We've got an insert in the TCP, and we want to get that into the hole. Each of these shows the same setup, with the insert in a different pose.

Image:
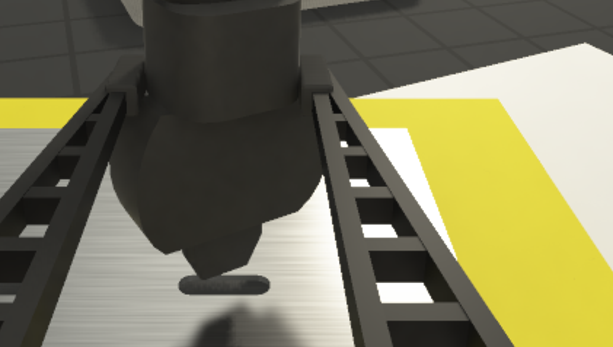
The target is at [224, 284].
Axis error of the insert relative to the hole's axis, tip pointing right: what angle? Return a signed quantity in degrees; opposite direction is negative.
0
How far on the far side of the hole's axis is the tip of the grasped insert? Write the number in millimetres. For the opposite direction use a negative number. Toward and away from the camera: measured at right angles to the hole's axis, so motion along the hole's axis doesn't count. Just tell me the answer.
-2.6
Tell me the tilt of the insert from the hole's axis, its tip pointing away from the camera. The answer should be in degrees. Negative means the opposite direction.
-6
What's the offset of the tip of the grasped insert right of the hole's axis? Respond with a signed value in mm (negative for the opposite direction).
-0.1
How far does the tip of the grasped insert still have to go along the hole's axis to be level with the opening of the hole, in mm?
7.3 mm

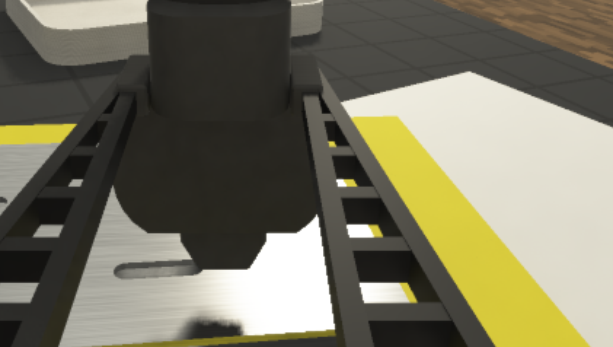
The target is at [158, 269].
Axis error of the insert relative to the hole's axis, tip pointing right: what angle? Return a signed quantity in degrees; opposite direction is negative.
2
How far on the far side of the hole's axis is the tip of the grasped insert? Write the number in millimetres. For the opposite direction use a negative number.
-8.9
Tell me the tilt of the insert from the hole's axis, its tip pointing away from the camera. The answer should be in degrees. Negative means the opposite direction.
2
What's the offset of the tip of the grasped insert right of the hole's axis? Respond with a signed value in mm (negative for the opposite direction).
16.2
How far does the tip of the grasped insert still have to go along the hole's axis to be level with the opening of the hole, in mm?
7.1 mm
